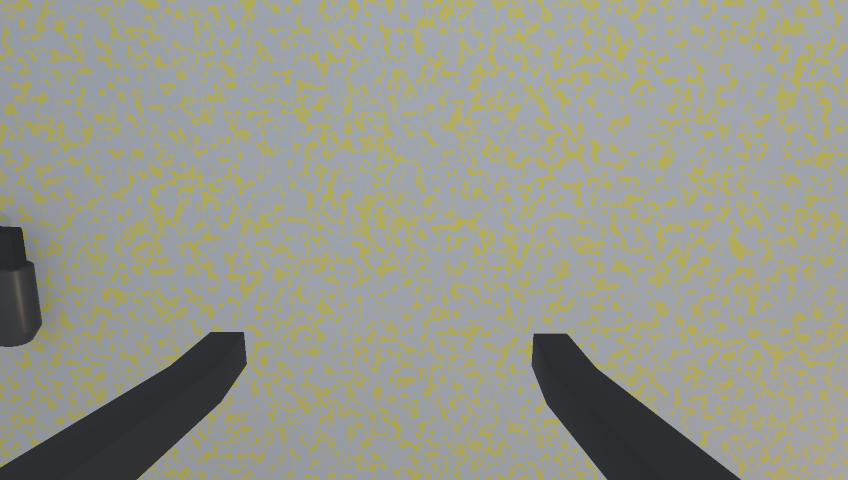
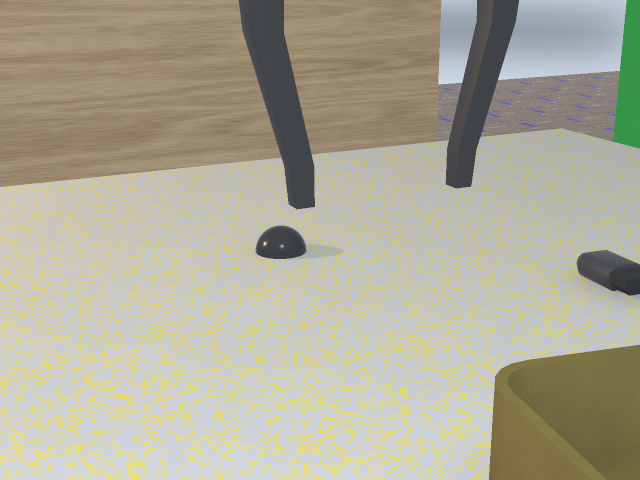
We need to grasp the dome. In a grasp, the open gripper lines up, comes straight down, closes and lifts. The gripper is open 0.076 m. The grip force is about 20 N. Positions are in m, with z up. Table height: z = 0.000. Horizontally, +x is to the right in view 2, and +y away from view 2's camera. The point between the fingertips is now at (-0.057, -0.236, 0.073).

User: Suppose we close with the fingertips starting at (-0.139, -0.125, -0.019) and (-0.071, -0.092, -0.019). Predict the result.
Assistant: A finger hits the table on the way in.
